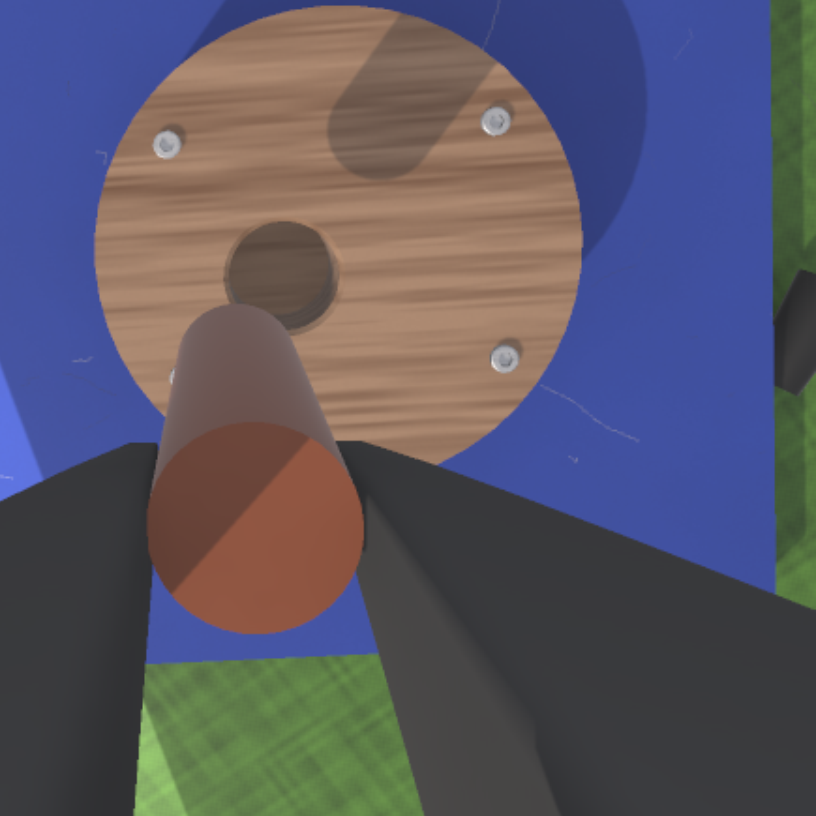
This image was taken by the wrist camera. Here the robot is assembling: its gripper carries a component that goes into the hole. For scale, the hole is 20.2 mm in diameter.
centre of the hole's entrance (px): (284,276)
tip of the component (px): (236,362)
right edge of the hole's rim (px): (339,277)
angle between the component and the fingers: 2°
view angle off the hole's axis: 10°
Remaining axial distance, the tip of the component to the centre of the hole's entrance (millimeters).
Can't tell exactly from nearly end-on: roughly 16 to 36 mm. A side view would help.
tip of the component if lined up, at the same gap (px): (301,308)
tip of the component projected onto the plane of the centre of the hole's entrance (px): (230,322)
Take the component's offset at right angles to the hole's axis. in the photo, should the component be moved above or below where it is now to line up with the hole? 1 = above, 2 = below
1
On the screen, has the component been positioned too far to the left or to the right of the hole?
It has been positioned too far to the left.
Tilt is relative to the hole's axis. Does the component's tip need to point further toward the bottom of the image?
No
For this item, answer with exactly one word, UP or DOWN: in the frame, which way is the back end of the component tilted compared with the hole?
UP
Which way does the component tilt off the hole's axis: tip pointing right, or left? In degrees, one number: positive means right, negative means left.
1
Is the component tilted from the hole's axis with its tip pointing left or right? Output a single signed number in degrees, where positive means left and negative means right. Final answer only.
-1
